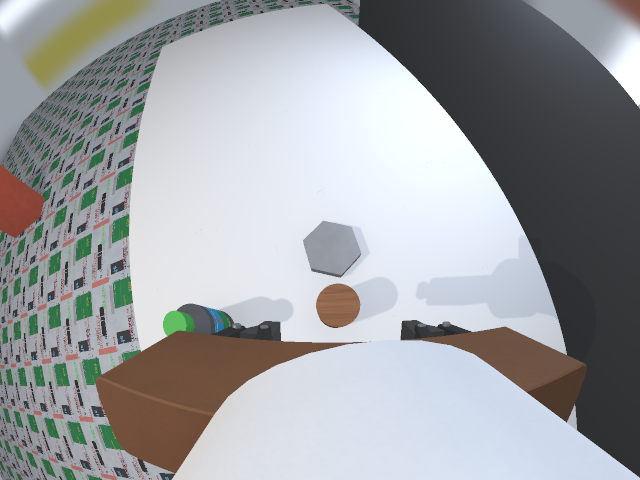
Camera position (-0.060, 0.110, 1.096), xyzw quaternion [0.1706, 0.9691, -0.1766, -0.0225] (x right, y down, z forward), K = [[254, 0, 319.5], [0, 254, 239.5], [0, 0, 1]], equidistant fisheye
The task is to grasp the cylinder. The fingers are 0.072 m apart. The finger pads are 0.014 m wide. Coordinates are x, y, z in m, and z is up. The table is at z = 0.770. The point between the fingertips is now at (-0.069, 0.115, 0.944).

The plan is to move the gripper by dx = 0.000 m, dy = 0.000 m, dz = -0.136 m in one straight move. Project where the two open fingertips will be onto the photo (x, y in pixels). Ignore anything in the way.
(301, 331) and (365, 331)

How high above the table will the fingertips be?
0.038 m

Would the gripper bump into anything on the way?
No

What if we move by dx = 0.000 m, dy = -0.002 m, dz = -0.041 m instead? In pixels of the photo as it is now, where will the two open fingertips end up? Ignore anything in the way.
(289, 329) and (384, 329)

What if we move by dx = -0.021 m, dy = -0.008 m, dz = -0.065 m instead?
(313, 315) and (396, 314)
